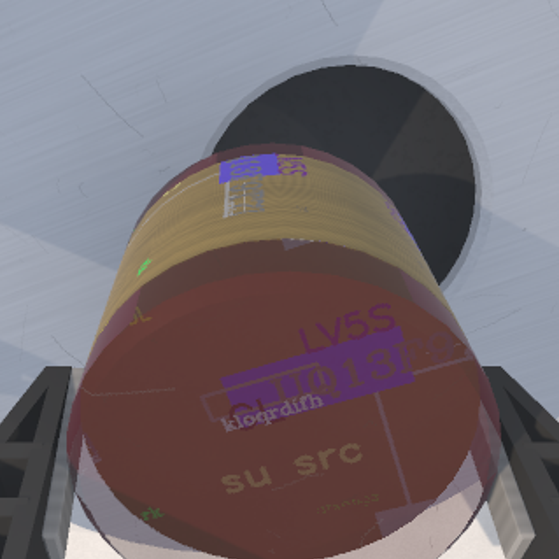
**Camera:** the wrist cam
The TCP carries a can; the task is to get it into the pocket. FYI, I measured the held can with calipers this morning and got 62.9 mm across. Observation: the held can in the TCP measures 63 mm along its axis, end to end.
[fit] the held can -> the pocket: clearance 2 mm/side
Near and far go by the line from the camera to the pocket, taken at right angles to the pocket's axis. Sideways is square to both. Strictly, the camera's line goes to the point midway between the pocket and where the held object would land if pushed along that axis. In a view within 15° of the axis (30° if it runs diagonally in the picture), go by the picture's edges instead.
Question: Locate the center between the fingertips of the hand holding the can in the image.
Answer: (271, 379)

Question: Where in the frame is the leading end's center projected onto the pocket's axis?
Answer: (352, 240)

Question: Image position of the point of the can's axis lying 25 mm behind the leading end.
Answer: (270, 343)

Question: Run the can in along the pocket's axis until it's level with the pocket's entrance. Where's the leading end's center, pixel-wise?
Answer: (261, 261)

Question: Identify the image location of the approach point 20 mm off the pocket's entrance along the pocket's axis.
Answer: (355, 245)

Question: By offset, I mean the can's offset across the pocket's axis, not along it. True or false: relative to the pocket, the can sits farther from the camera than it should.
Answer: True

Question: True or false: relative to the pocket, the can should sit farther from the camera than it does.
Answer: False

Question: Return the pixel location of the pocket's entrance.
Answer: (339, 219)

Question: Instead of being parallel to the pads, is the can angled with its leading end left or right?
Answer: Right

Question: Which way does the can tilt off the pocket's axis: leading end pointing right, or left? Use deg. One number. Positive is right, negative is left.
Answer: 5

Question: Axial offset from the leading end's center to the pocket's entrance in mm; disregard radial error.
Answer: 16.8 mm

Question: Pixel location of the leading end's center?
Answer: (266, 285)

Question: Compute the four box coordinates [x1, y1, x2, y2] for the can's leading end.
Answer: [133, 151, 403, 396]

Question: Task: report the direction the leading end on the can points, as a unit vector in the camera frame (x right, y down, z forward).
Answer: [0.04, -0.53, 0.85]

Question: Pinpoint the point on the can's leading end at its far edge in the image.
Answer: (313, 388)

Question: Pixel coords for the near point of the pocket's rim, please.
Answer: (287, 80)

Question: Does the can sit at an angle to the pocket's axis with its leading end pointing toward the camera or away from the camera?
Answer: Toward
